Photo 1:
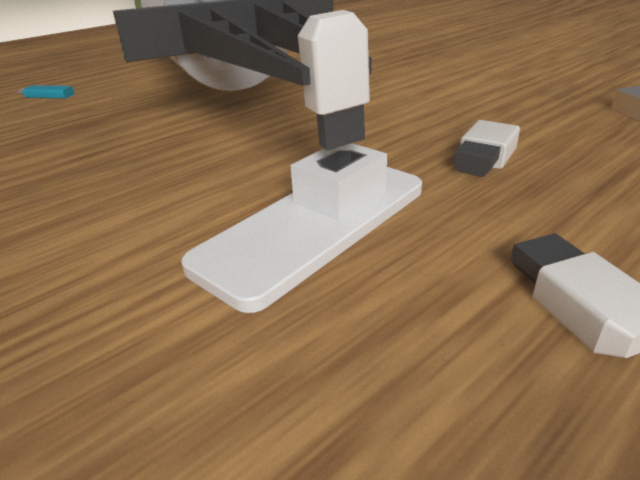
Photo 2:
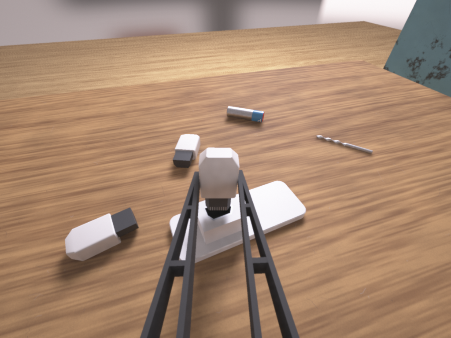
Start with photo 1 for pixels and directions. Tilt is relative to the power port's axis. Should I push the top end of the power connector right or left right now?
Right
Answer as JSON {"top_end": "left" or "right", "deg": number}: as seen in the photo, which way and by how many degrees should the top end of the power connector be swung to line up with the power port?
{"top_end": "right", "deg": 2}
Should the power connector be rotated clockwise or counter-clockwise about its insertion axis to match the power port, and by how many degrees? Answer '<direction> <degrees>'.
counter-clockwise 22
